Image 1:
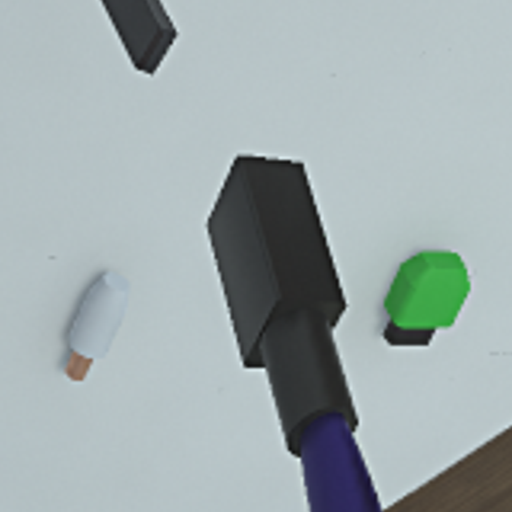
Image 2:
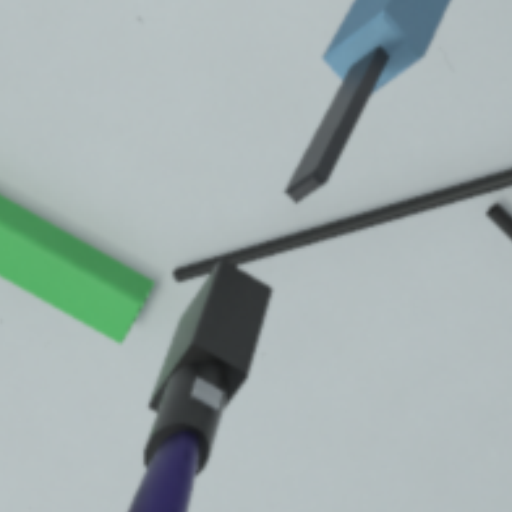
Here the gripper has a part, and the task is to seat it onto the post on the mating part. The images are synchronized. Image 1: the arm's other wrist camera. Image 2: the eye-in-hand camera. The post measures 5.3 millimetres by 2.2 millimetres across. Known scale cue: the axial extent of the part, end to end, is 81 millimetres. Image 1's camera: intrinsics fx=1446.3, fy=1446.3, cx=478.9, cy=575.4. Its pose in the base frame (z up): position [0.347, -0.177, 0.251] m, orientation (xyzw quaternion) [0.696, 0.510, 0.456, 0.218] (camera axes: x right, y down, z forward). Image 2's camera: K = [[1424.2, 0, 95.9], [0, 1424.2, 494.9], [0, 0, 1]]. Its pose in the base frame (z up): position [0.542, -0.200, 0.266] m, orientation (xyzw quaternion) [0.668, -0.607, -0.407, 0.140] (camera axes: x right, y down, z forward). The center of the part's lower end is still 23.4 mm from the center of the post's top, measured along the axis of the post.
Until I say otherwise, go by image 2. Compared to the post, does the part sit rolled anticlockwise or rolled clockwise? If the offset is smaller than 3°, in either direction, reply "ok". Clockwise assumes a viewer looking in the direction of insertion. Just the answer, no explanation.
Anticlockwise

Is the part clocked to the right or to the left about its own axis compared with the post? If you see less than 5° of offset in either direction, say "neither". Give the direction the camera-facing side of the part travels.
Left

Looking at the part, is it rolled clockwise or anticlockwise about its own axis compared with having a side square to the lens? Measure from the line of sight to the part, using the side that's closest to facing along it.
Clockwise

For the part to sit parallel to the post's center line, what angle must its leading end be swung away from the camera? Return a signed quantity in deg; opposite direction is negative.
-8.9

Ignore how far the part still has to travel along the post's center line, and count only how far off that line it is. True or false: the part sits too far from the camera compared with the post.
True

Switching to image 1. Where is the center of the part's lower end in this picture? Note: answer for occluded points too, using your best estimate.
(253, 193)

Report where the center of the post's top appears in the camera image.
(158, 54)

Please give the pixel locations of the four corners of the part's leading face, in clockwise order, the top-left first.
(236, 151), (304, 160), (269, 231), (204, 225)

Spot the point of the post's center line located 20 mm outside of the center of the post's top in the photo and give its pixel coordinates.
(221, 178)

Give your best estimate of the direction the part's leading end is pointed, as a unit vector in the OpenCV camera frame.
[-0.28, -0.87, 0.41]

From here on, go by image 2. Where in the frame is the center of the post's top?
(304, 189)

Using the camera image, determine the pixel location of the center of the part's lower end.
(226, 303)

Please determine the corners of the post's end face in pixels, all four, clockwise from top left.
(288, 194), (313, 177), (319, 184), (294, 201)

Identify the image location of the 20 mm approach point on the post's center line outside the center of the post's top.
(253, 287)

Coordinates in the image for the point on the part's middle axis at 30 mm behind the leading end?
(171, 470)

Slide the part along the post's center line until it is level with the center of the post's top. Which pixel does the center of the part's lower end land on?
(287, 188)

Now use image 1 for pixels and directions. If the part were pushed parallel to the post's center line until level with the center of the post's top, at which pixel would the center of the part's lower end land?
(176, 46)

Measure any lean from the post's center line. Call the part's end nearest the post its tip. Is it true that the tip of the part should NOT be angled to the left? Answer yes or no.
no

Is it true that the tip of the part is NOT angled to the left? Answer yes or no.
yes
